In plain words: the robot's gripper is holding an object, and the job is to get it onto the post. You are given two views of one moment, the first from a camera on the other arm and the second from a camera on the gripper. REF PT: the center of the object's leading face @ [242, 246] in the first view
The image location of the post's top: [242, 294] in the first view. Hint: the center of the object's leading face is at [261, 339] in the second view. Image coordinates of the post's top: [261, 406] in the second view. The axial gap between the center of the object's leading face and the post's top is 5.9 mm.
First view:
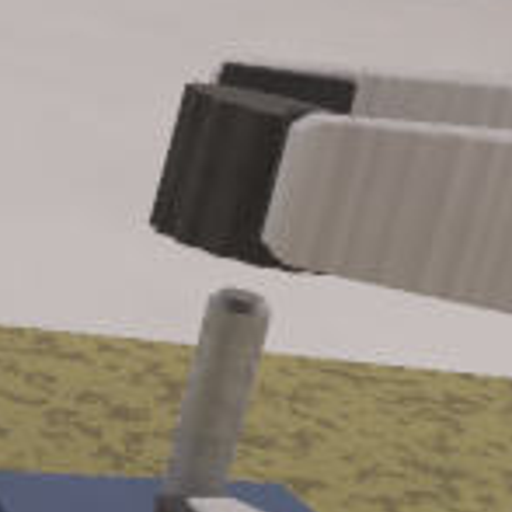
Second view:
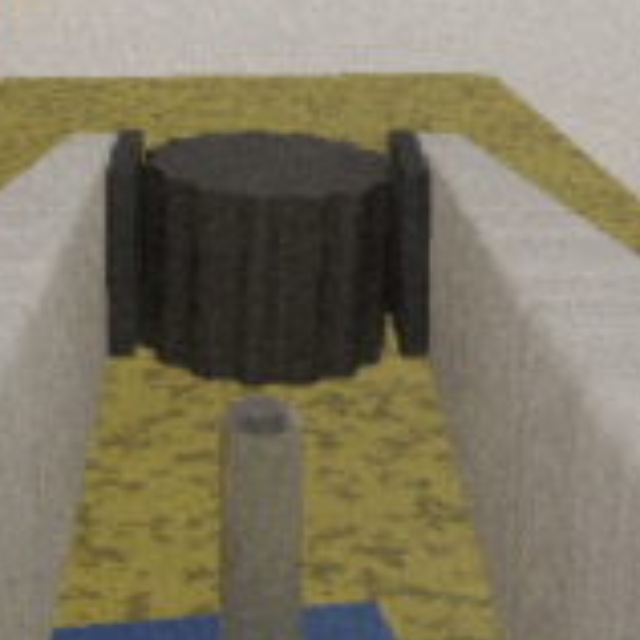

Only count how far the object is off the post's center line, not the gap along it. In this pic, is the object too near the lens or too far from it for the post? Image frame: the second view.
Too far
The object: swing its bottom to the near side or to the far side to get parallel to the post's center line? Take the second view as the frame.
near side
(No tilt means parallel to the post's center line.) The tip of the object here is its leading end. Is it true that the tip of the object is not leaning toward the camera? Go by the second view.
Yes
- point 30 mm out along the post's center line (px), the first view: [306, 45]
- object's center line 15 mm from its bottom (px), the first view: [278, 121]
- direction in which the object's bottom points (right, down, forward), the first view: [-0.20, 0.93, 0.31]
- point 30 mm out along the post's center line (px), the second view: [261, 82]
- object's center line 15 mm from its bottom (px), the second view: [269, 181]
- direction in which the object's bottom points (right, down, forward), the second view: [-0.05, 0.97, 0.22]
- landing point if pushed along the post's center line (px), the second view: [261, 400]
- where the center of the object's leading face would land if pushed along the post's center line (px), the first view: [230, 293]
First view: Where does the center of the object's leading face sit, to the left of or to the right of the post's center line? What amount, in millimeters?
left, 1 mm
